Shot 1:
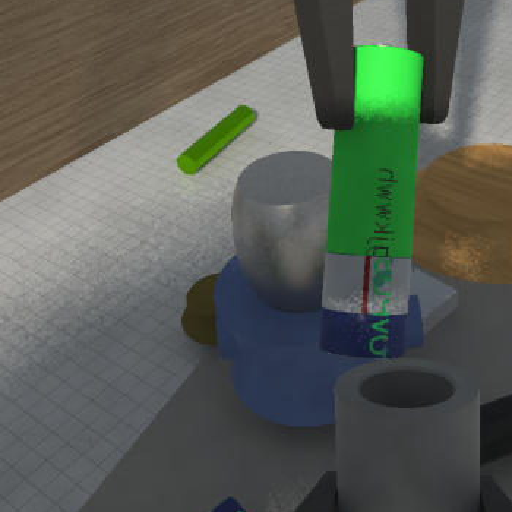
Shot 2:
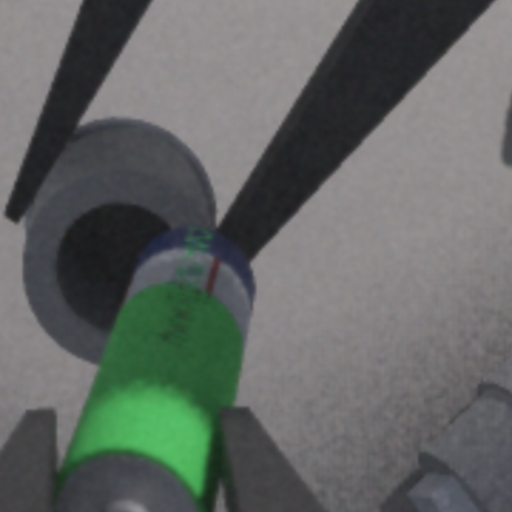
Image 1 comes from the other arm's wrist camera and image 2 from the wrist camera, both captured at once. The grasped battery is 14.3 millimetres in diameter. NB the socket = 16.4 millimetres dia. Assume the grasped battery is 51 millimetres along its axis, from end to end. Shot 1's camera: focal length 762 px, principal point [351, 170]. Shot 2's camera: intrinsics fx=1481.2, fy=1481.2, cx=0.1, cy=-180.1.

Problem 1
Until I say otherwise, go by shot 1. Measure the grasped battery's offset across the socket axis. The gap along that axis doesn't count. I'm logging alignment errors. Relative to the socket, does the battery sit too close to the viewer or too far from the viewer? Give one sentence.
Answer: It sits too close to the viewer.
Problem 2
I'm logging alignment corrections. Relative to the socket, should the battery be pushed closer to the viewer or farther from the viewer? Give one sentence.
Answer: It should be pushed farther from the viewer.
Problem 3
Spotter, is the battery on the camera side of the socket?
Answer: Yes
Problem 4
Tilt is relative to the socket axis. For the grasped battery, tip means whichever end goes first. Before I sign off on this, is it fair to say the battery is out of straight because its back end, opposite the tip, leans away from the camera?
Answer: Yes
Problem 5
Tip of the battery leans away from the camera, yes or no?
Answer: No
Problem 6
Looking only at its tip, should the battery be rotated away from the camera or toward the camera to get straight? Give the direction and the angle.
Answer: Away from the camera, 12.0°
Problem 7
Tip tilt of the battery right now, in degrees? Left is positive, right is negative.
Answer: +4.9°
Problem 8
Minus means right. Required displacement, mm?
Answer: -7 mm
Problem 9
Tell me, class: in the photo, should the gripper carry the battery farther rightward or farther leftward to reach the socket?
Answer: It should carry it farther rightward.
